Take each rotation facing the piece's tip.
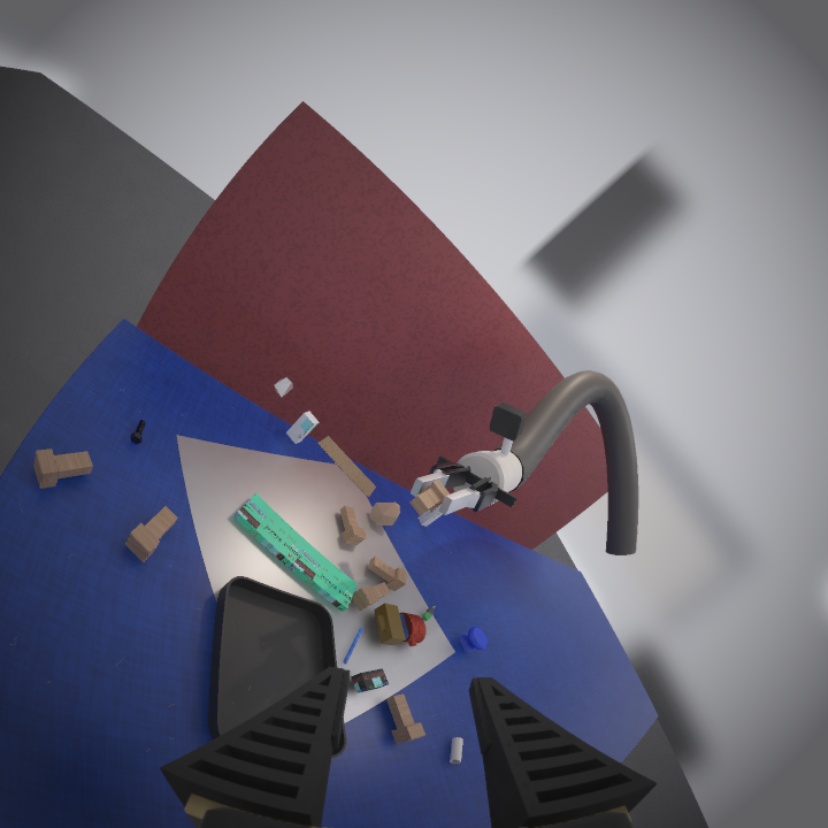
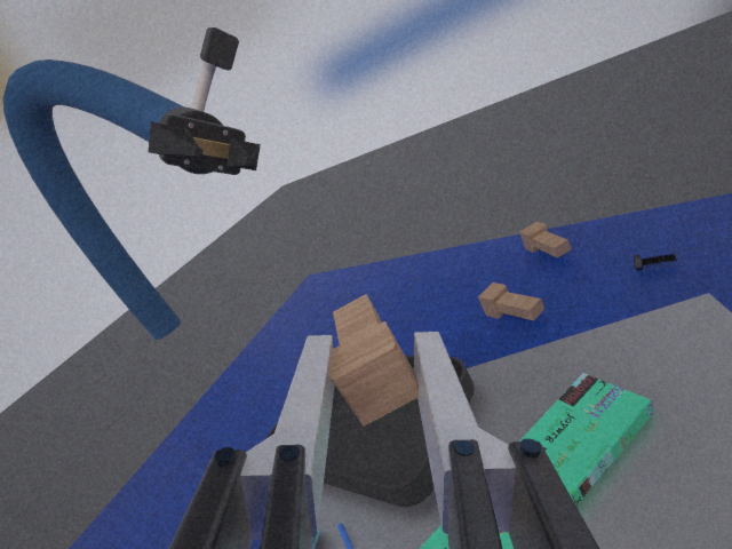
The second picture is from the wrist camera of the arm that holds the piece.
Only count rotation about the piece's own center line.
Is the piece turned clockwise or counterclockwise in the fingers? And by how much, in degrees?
clockwise, 25°

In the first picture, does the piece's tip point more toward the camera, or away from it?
toward

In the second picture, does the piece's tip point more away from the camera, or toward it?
away
